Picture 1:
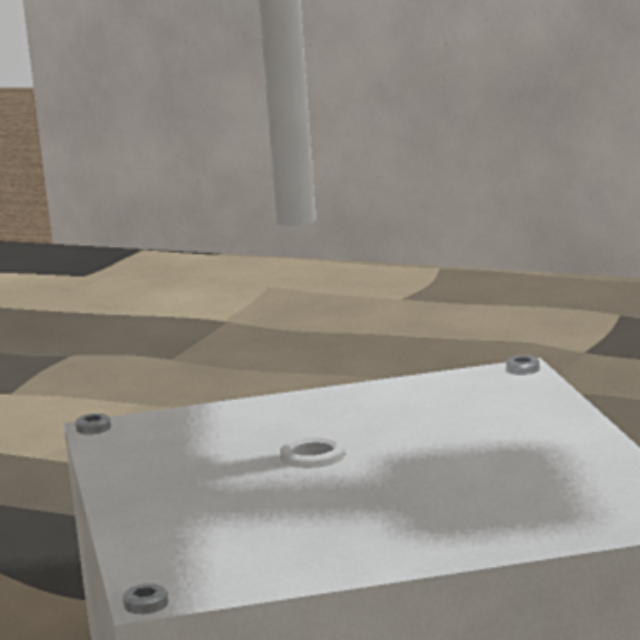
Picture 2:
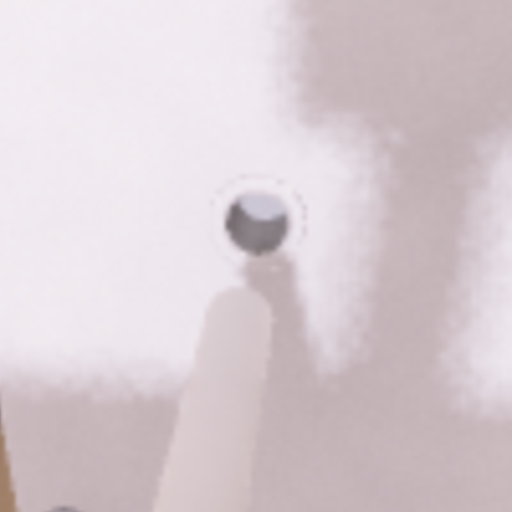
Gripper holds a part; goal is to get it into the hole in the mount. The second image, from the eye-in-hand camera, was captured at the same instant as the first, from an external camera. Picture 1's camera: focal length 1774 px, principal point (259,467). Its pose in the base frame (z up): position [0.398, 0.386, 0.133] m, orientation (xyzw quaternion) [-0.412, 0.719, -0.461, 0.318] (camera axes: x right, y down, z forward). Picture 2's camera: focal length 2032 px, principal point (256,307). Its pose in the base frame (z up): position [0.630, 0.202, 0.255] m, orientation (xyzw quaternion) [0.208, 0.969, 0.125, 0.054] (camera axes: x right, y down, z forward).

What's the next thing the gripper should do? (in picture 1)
It's lined up and straight, so push it straight in.
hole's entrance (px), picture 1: (312,446)
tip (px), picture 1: (295,220)
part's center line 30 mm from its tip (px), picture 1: (282,45)
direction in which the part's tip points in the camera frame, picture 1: [0.08, 0.92, 0.38]
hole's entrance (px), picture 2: (257,225)
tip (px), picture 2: (238,319)
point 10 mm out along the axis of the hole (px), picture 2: (252,244)
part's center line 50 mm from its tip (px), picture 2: (203,496)
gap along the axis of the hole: 42.1 mm
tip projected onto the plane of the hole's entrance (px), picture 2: (259,225)
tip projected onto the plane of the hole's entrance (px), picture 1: (312,447)
